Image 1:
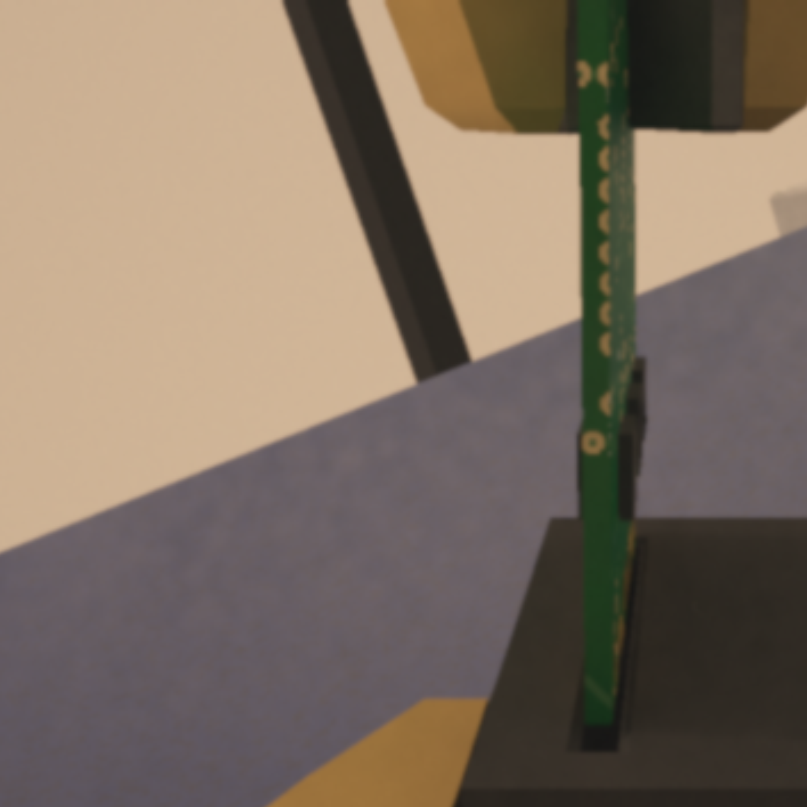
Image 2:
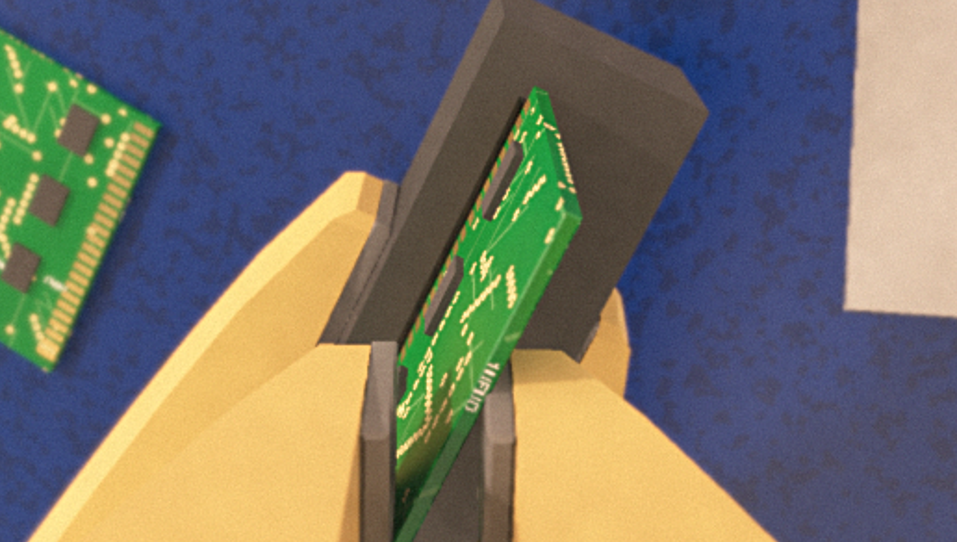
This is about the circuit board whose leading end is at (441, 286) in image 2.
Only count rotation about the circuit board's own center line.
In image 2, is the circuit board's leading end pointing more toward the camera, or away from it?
Away
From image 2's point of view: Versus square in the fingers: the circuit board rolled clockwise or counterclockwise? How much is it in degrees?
Clockwise, 24°
